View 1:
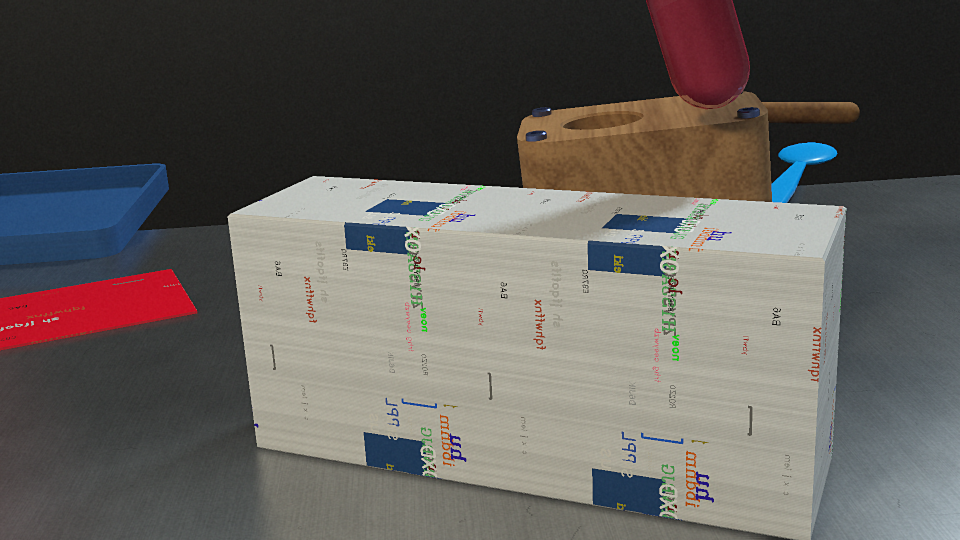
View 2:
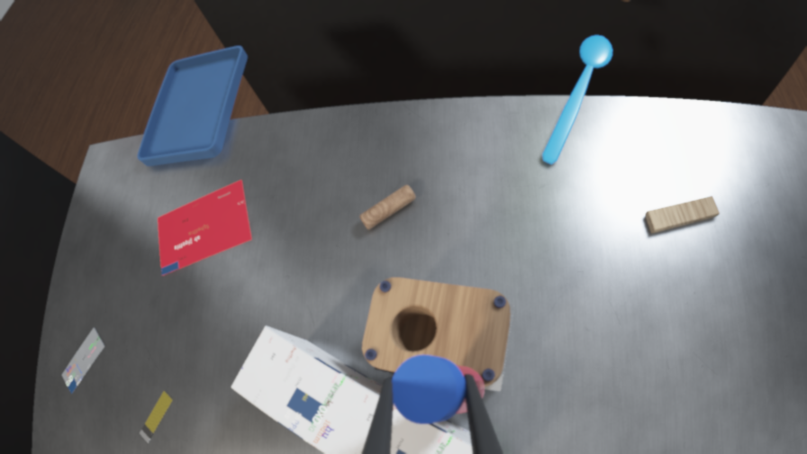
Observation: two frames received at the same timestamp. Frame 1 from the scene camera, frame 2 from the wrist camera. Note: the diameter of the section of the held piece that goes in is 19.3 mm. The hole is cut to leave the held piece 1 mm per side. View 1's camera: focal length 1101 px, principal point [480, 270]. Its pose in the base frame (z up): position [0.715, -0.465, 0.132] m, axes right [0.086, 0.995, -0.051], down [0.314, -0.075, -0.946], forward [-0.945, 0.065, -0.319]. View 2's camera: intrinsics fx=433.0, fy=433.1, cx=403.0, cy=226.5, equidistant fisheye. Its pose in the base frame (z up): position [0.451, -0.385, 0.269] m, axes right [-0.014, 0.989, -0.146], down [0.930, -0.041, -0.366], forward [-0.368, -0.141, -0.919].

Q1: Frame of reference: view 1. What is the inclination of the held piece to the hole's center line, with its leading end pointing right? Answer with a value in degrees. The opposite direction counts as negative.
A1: 12
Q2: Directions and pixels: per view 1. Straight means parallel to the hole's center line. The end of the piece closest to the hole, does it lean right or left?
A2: It leans right.
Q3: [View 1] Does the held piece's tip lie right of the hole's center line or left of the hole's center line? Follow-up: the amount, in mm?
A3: right, 30.4 mm
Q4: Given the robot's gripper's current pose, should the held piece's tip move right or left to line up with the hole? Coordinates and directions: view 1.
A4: left
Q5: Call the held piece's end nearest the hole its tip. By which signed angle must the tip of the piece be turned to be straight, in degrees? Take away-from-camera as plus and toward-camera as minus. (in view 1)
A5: -4°
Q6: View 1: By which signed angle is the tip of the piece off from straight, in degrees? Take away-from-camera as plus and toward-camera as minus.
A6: +4°
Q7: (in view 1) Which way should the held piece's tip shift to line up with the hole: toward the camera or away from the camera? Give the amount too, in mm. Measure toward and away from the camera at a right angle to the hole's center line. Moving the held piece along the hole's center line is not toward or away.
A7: away, 22.0 mm
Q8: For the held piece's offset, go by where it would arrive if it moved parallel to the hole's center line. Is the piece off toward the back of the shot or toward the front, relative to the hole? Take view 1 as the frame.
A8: Toward the front
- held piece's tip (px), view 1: [720, 105]
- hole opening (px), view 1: [601, 120]
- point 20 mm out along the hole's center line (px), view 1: [594, 46]
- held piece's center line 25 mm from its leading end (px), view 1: [691, 8]
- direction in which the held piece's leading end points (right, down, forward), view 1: [0.35, 0.88, 0.32]
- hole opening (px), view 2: [413, 328]
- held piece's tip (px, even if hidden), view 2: [467, 389]
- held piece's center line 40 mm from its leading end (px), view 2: [431, 389]
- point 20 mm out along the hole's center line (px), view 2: [403, 320]
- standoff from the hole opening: 5.0 mm
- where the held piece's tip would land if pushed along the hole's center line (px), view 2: [468, 389]
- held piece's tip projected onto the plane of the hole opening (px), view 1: [721, 125]
